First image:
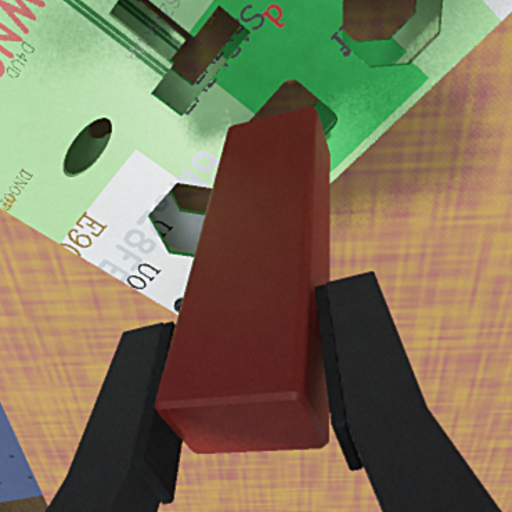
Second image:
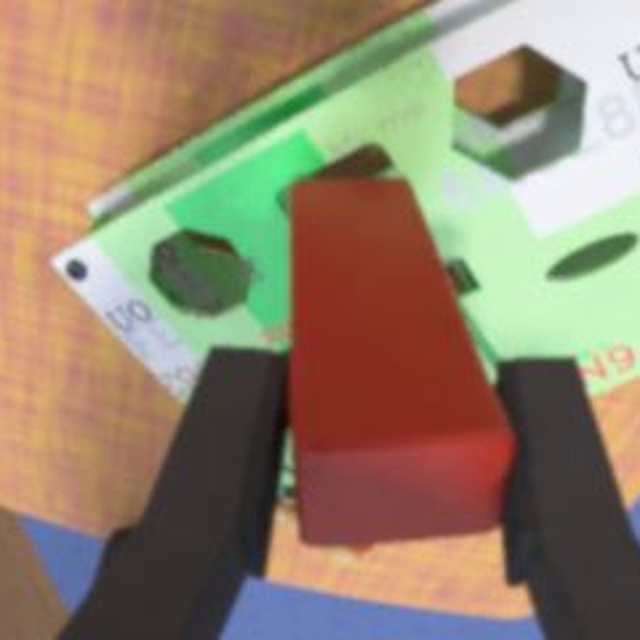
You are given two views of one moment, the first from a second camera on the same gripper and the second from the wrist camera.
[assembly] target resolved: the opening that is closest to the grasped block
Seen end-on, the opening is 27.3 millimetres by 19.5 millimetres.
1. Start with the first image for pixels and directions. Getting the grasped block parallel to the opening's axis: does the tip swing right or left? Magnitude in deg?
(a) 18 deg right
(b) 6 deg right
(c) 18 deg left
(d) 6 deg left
d
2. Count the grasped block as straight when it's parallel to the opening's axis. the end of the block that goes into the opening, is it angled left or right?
right
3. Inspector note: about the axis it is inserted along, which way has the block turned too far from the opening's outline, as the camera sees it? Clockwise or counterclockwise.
clockwise
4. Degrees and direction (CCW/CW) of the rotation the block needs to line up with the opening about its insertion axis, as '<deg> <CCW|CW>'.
31 CCW
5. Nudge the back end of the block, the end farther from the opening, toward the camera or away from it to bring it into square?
Toward the camera
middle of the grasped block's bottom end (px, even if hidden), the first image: (279, 141)
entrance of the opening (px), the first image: (283, 132)
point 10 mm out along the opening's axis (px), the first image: (285, 146)
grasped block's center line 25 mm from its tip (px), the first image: (271, 200)
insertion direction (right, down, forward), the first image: [0.01, -0.52, 0.86]
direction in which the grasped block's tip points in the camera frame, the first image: [0.11, -0.66, 0.75]
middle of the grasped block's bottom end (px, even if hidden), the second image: (350, 216)
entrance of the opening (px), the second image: (346, 201)
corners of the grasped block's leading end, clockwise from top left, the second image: (292, 183), (407, 179), (405, 248), (295, 252)
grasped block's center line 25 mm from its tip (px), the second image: (361, 272)
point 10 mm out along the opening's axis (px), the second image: (342, 225)
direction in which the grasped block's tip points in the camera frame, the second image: [-0.13, -0.40, 0.91]
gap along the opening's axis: 6 mm
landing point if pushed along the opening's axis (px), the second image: (352, 202)
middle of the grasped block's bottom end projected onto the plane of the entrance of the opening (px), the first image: (279, 132)
